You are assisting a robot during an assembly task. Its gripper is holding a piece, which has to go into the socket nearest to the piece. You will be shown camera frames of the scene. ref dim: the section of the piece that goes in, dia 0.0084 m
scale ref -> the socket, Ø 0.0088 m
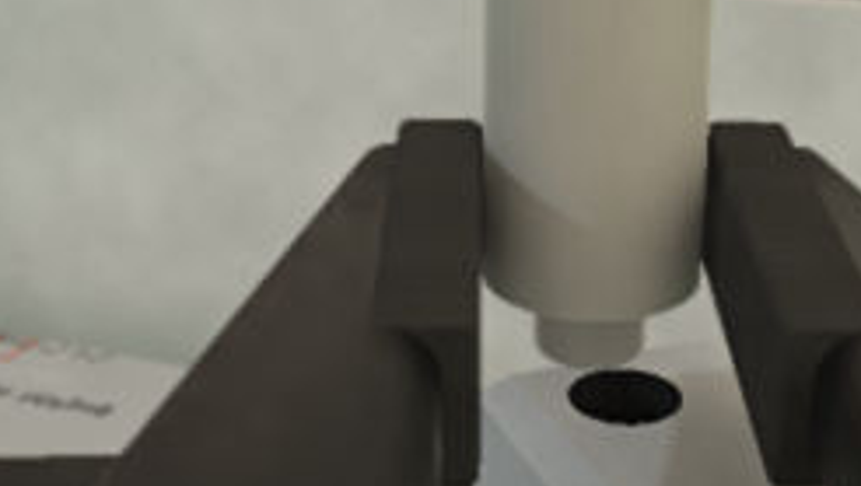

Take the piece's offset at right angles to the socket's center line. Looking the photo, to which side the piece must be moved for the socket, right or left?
Right
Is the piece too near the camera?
Yes
